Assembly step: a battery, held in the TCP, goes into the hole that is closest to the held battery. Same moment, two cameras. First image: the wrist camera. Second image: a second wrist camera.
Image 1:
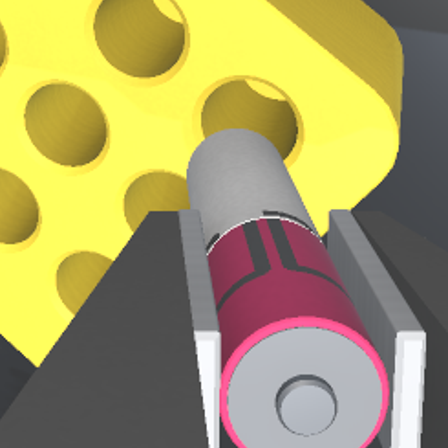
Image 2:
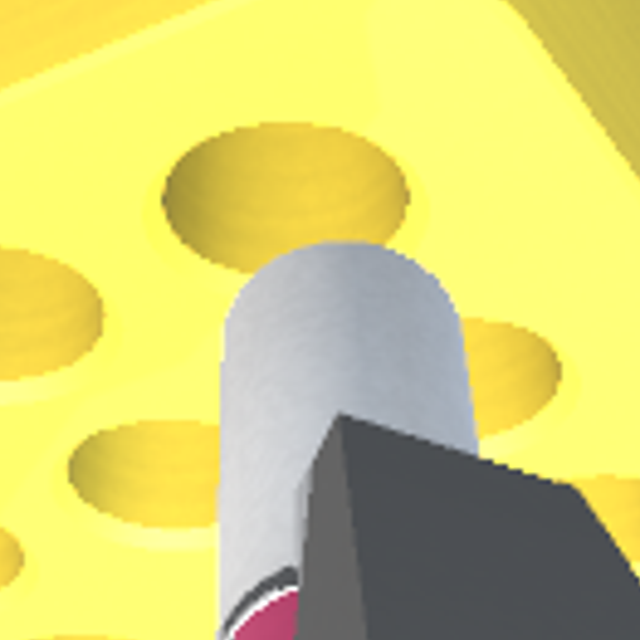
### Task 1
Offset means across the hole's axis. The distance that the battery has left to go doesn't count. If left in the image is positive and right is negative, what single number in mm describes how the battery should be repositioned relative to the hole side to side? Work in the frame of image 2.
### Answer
+3 mm
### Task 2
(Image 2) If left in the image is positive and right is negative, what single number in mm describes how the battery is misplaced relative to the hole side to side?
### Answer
-3 mm
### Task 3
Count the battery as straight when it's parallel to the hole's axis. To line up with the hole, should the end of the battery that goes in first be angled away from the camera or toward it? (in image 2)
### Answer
toward
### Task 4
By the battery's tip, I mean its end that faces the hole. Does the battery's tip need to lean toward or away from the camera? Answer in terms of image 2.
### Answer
It needs to lean toward the camera.
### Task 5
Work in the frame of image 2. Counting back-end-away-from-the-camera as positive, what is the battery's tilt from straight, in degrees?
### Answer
-20 degrees
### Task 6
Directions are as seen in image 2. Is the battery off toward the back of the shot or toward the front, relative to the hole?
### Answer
Toward the back
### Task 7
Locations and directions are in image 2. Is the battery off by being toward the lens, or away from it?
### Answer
Away from the lens, 1 mm.
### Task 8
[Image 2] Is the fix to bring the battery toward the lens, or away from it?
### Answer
Toward the lens, 1 mm.
